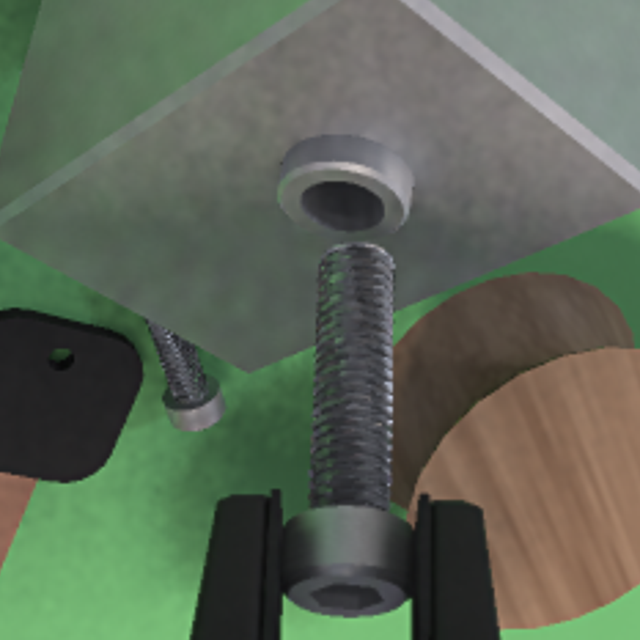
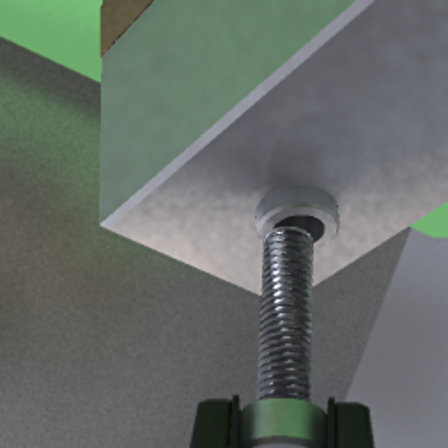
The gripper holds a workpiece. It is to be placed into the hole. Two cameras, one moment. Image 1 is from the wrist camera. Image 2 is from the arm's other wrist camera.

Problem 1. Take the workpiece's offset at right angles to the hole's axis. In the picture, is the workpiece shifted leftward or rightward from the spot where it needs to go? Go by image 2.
It's shifted leftward.
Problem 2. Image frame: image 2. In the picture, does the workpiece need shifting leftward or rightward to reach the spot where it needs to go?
It needs shifting rightward.
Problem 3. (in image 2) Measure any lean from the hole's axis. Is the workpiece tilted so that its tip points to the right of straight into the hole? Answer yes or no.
yes
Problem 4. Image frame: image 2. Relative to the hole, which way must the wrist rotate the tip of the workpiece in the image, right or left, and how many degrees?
Left, 6 degrees
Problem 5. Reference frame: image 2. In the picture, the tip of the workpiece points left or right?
right
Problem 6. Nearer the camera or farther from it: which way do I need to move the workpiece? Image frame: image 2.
Farther from it.
